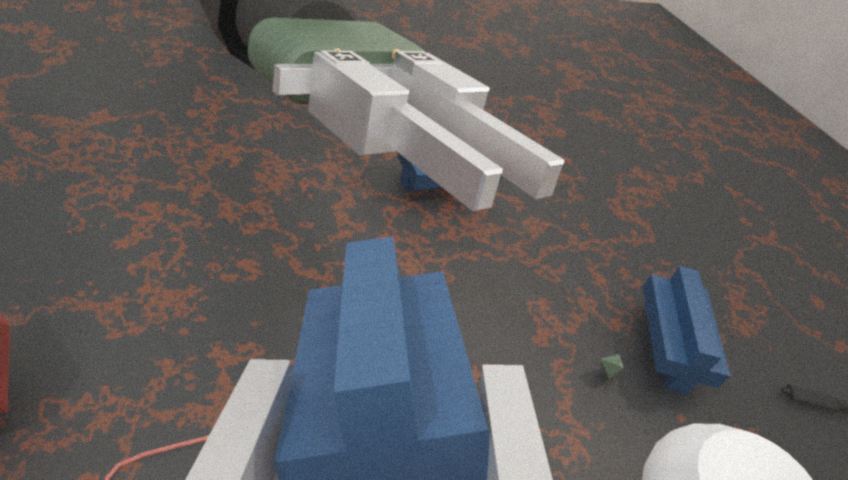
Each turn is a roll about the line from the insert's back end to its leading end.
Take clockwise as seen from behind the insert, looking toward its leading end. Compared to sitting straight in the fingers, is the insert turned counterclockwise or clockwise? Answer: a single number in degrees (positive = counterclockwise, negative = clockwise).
7
